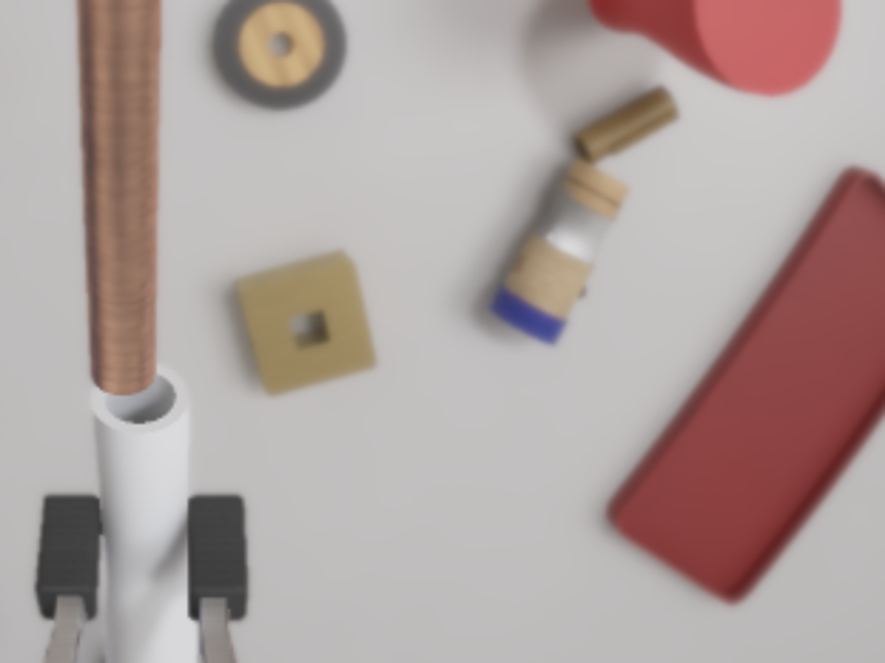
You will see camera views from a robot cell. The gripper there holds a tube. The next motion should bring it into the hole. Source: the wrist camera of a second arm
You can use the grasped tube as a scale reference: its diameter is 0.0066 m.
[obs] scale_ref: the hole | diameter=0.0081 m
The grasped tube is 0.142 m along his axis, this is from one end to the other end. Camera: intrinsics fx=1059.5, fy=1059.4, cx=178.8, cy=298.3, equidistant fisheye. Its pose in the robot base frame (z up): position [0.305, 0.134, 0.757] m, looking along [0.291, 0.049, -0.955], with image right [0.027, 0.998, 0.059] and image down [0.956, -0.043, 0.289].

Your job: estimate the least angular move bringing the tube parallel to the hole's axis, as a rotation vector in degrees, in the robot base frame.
[1, 0, 1]
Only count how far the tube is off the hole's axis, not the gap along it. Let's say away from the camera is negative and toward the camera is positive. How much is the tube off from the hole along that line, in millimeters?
+7.5 mm
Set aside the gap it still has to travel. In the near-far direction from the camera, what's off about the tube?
It's too near the camera.
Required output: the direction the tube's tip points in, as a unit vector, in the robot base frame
[0.91, -0.03, -0.42]
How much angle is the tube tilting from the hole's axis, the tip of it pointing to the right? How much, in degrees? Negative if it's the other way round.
-1
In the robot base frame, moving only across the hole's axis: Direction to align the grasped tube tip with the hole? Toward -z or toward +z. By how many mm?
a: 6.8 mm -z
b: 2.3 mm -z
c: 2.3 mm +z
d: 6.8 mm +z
a
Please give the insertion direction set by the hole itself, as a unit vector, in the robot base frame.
[0.91, 0.00, -0.42]
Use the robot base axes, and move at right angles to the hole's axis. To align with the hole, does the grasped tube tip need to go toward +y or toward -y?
+y
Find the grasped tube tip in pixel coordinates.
(122, 371)
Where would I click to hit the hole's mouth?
(139, 396)
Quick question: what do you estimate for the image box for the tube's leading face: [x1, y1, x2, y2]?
[89, 348, 155, 395]
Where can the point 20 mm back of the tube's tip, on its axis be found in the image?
(120, 208)
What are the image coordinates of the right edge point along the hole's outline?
(175, 394)
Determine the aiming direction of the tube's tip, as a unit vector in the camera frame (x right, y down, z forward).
[-0.03, 0.75, 0.66]
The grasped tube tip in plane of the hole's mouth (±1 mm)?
no
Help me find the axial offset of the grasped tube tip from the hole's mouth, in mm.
11.7
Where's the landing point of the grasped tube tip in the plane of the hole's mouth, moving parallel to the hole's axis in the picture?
(127, 448)
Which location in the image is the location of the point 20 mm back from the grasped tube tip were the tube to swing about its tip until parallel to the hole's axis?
(114, 208)
